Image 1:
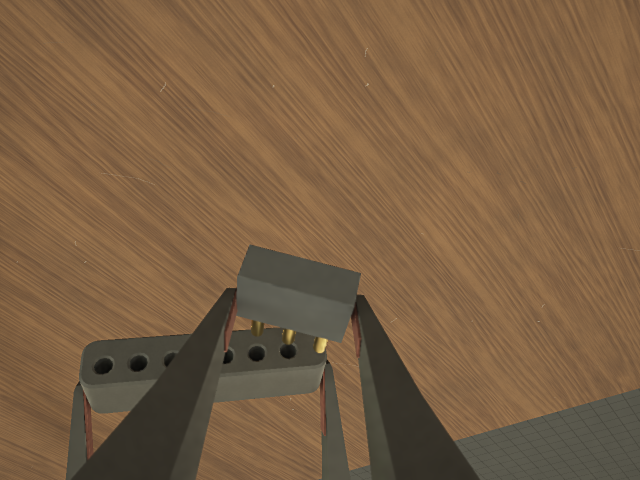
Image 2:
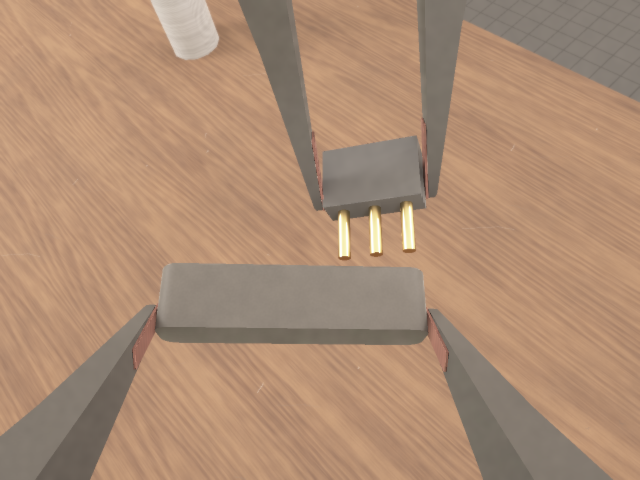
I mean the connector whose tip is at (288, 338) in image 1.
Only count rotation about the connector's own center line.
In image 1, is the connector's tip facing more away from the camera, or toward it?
away
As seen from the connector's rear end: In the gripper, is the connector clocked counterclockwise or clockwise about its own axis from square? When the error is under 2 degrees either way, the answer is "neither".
clockwise
